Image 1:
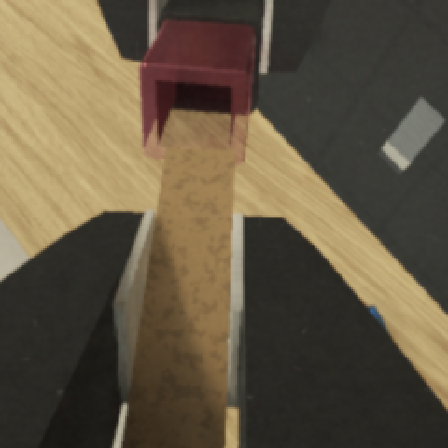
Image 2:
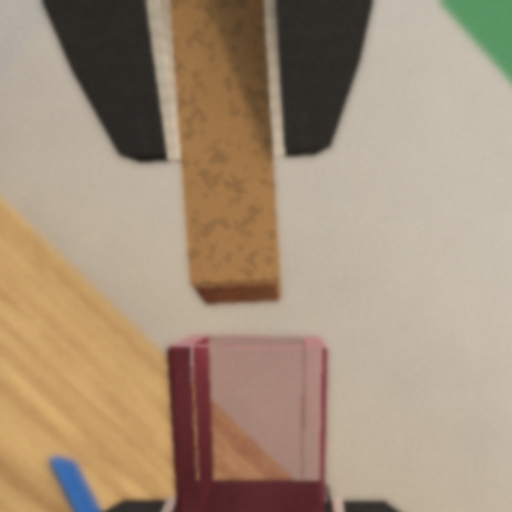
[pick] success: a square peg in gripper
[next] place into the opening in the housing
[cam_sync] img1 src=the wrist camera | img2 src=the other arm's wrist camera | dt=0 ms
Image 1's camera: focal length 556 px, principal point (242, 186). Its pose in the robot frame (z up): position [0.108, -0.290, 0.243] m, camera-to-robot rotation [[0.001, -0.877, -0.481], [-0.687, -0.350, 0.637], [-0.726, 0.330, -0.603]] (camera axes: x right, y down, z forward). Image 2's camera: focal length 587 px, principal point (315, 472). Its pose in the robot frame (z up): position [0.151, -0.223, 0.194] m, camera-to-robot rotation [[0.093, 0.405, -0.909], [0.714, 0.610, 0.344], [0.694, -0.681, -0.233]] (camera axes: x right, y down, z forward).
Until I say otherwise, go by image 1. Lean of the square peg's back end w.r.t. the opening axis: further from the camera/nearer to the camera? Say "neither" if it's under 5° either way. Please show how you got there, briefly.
If it were straight, the square peg would be seen about 34° from end-on
It's seen about 47° from end-on
Its back end leans 47 - 34 = 13° further from the camera, so its tip points nearer to the camera
Final answer: further
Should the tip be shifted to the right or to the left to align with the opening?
left
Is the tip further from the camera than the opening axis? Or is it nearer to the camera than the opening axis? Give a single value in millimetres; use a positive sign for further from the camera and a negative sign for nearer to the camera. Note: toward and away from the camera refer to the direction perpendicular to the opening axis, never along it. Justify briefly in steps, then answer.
Image 1: tip at (201, 169), opening at (193, 117)
Image 2: tip at (239, 295), opening at (252, 340)
Let g be the gap along the axis, d the offset away from image 1's camera, and s the offset to the right in image 1
s ≈ 3.9 mm
In image 1 it looks 8.8 mm out along the axis: 0.49 g + 0.87 d - 0.03 s = 8.8
In image 2 it looks 6.5 mm out along the axis: 1.0 g + 0.08 d + 0.02 s = 6.5
Solving: g = 5.9 mm, d = 6.9 mm
Final answer: 6.9
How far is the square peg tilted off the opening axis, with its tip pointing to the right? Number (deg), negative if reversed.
-6
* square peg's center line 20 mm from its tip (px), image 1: (193, 259)
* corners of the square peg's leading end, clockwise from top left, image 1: (170, 147), (232, 149), (231, 190), (173, 188)
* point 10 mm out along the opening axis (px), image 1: (185, 145)
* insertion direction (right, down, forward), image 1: [0.07, -0.58, 0.81]
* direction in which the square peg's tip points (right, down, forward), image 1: [0.02, -0.75, 0.66]
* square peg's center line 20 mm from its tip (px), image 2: (230, 154)
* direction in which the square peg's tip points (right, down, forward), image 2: [0.05, 1.00, 0.07]
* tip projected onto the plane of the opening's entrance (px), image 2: (240, 335)
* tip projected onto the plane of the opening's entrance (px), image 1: (205, 153)
